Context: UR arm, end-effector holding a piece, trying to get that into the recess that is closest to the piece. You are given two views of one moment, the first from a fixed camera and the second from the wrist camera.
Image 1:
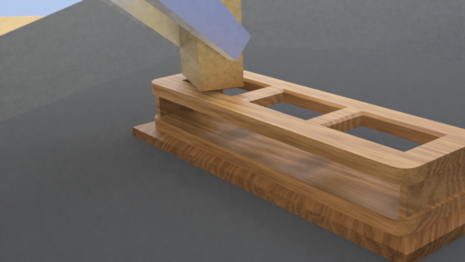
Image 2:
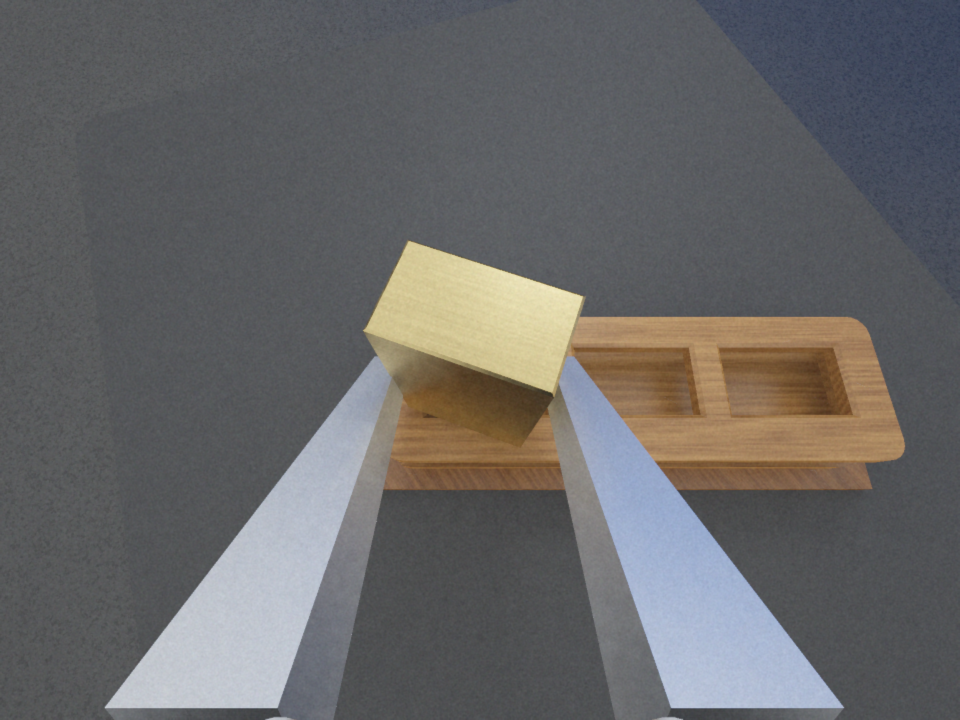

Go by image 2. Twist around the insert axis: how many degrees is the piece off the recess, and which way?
20°, clockwise
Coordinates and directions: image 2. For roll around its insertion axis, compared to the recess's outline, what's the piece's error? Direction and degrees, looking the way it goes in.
Clockwise 20°
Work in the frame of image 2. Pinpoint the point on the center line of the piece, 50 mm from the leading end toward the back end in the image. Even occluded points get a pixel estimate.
(475, 339)
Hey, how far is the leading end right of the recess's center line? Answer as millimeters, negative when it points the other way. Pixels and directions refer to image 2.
-4
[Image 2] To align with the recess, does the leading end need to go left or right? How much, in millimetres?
right, 4 mm
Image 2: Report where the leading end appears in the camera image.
(475, 396)
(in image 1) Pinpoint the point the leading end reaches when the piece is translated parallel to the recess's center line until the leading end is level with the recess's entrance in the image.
(211, 83)
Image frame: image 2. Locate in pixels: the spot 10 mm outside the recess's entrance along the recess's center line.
(488, 370)
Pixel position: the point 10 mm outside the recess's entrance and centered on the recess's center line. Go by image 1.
(225, 63)
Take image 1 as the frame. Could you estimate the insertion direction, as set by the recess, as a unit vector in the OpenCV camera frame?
[0.04, 0.94, 0.33]
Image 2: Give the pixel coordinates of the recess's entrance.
(487, 379)
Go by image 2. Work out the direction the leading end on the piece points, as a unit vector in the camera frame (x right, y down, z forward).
[0.00, 0.34, 0.94]
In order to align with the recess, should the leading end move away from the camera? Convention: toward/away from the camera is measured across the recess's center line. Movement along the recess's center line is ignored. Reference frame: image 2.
yes
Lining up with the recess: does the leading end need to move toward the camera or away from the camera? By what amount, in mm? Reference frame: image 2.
away, 7 mm
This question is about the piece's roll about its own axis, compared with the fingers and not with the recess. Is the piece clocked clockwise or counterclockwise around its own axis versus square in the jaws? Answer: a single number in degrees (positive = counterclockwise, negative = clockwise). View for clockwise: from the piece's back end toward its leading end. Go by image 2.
-20
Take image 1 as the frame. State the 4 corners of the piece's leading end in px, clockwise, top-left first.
(183, 74), (220, 70), (242, 87), (201, 92)
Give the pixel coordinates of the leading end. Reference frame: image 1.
(211, 80)
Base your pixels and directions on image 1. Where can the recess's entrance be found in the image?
(226, 82)
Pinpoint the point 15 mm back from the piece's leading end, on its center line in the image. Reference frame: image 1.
(209, 52)
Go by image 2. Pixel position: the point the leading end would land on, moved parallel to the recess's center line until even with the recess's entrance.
(475, 397)
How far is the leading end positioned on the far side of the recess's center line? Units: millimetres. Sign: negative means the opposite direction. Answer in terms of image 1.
0
